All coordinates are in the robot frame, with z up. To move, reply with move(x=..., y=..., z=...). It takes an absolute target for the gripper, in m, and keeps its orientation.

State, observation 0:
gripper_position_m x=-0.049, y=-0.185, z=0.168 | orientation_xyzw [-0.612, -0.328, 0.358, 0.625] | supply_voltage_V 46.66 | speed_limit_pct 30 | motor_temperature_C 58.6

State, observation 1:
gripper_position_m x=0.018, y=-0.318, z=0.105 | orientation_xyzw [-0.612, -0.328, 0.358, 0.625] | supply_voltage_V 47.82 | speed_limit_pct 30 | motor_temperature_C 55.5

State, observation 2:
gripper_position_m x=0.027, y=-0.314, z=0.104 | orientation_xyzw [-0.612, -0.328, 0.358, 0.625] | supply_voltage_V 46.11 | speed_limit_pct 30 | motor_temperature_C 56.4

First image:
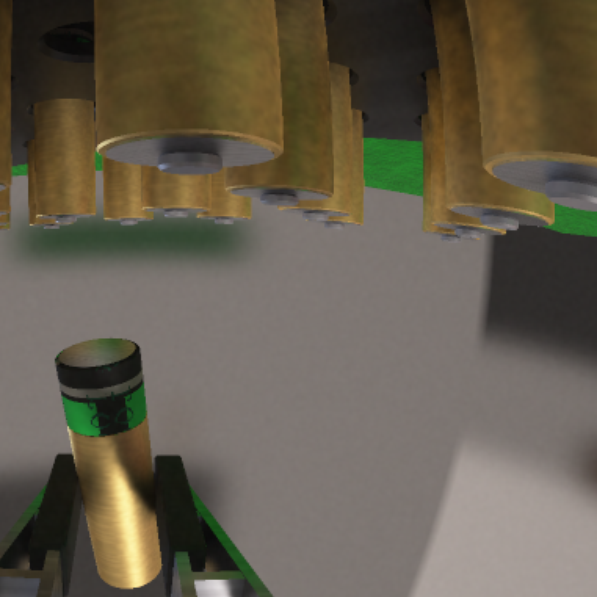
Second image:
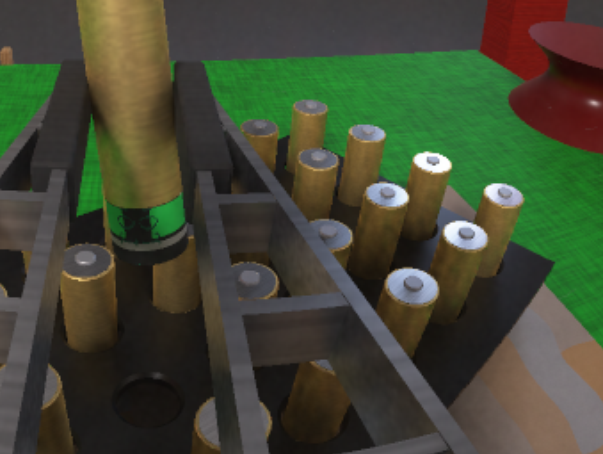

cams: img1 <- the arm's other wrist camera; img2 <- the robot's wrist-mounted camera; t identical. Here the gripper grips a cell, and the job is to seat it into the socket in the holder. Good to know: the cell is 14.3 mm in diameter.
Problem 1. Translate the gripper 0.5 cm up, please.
move(x=0.027, y=-0.314, z=0.109)
